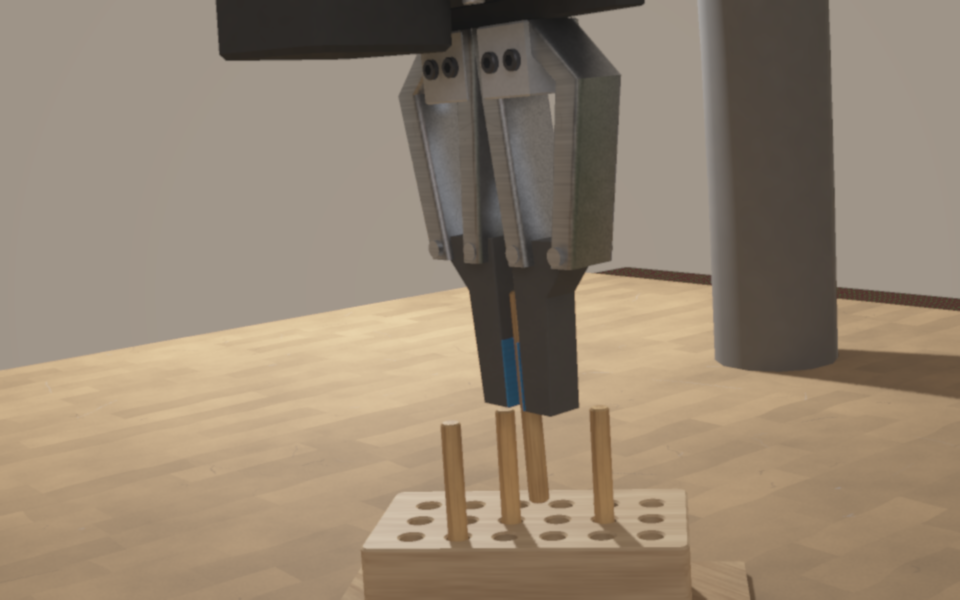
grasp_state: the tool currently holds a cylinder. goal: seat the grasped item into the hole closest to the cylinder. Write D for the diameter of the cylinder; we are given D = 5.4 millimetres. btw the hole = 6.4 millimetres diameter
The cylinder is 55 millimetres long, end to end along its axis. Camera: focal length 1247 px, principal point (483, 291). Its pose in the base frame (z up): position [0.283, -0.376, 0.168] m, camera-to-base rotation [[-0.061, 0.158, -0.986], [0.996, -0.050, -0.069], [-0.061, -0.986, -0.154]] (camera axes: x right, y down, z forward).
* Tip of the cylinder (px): (539, 500)
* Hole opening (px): (553, 535)
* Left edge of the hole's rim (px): (541, 536)
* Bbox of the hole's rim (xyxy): [541, 531, 565, 540]
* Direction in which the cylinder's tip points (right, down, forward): [0.10, 0.98, 0.16]
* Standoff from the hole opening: 9.9 mm
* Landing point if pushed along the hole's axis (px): (541, 537)
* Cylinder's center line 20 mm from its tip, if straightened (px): (535, 425)
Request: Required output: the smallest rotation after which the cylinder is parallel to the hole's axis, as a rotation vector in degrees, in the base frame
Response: [-2, -1, 0]
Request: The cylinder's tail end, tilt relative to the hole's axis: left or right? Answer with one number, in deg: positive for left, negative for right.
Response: 2.0
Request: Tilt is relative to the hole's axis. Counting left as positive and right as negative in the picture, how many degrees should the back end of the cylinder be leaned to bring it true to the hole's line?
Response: -2.0°
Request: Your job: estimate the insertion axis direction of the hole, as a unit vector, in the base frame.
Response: [0.00, 0.00, -1.00]
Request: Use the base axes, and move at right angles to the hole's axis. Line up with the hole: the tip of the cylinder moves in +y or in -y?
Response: +y
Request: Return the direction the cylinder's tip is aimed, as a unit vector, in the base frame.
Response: [-0.01, 0.04, -1.00]
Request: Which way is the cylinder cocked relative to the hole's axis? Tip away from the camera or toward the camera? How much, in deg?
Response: Away, 0.5 degrees
